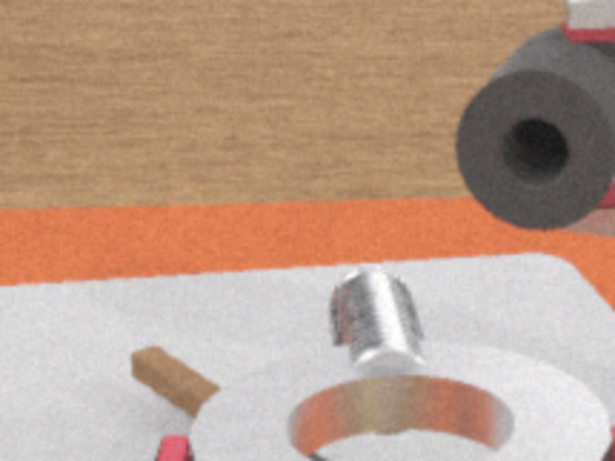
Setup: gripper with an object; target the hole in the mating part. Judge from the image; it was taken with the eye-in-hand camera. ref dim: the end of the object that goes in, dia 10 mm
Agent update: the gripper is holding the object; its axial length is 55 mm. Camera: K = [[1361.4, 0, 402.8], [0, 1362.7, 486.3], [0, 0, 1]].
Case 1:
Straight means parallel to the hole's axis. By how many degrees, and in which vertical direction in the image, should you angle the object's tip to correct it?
5° up
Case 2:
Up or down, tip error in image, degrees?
Down 5°
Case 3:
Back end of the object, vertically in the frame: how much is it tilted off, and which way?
5°, up
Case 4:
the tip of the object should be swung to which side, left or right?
right
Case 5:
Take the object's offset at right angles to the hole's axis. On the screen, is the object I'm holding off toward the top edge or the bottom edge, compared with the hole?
top
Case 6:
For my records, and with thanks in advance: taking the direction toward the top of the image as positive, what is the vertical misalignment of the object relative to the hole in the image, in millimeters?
+5.6 mm
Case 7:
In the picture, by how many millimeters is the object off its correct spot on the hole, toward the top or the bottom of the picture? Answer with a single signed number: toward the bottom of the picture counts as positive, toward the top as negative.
-5.6 mm
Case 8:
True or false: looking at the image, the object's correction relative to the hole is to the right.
True
